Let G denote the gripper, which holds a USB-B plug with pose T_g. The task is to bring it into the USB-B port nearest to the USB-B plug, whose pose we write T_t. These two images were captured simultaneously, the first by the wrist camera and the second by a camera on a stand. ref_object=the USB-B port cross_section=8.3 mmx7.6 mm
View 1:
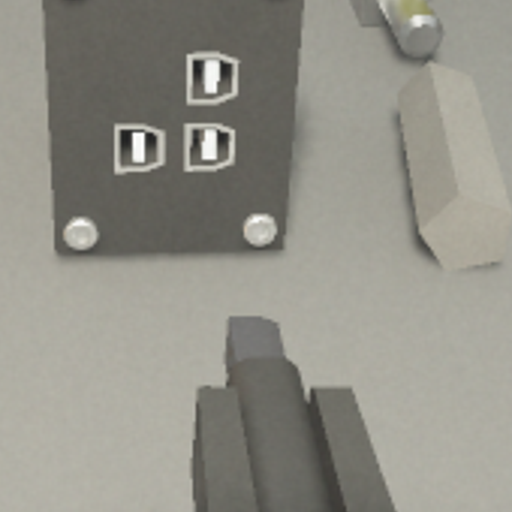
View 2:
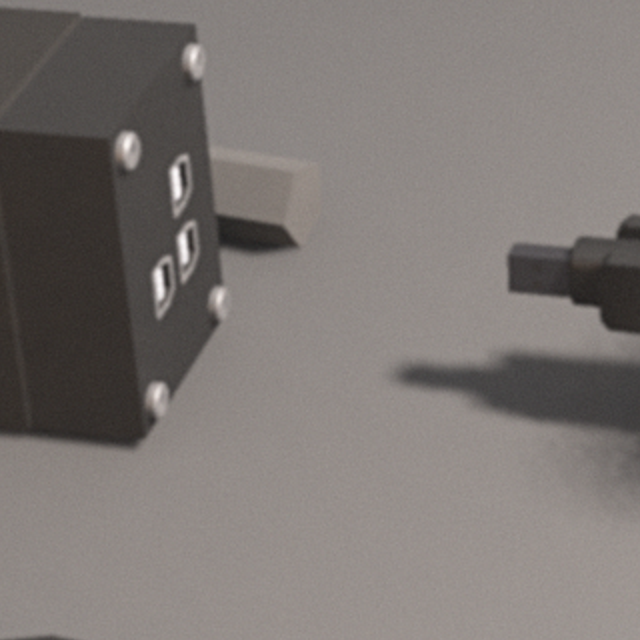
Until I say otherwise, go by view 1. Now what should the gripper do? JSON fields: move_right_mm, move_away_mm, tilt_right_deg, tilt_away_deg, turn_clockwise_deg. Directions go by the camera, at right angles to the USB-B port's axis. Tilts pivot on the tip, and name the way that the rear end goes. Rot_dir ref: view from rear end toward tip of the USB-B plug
{"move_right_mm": -0.7, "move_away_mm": 2.9, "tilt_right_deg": 0, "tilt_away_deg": 0, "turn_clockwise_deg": -2}
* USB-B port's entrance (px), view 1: [209, 147]
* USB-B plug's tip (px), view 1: [251, 336]
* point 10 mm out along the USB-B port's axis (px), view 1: [214, 172]
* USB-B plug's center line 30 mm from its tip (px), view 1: [279, 482]
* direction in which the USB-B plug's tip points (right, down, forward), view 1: [-0.03, -0.55, 0.83]
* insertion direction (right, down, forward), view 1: [-0.03, -0.55, 0.83]
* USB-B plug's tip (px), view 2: [512, 264]
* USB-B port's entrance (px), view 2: [188, 248]
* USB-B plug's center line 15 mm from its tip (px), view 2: [591, 271]
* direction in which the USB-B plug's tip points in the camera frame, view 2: [-0.94, -0.10, 0.33]
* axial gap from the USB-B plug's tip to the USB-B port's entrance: 65 mm
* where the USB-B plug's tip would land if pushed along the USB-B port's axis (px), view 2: [186, 235]
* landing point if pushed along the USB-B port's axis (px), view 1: [210, 133]
